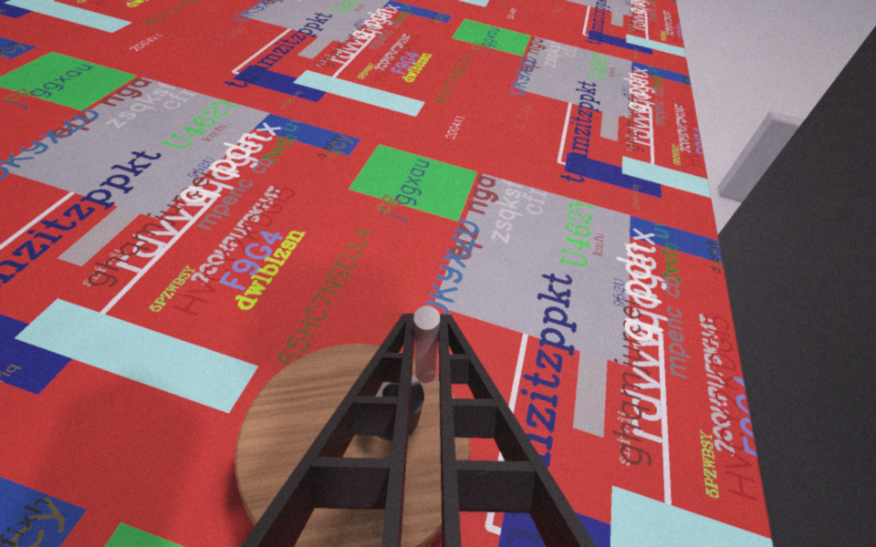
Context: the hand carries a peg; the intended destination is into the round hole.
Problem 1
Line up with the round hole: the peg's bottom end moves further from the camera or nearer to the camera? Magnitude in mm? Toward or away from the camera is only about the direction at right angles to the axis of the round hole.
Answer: 8 mm nearer

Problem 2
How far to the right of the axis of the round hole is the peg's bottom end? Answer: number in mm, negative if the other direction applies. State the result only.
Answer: 9

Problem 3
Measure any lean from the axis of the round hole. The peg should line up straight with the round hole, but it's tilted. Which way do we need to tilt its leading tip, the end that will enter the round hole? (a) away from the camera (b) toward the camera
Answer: b

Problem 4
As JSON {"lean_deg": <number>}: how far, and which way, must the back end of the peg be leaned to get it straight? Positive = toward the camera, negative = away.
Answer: {"lean_deg": -14}

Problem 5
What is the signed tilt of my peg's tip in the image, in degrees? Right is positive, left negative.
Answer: 5°
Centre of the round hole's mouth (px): [396, 394]
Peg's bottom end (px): [425, 373]
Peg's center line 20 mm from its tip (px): [426, 354]
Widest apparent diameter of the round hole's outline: 26 px
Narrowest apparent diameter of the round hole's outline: 23 px
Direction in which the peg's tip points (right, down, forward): [-0.01, 0.50, 0.86]
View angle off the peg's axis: 19°
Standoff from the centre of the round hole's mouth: 6 mm
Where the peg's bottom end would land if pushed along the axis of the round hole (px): [423, 382]
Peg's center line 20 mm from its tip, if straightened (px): [432, 342]
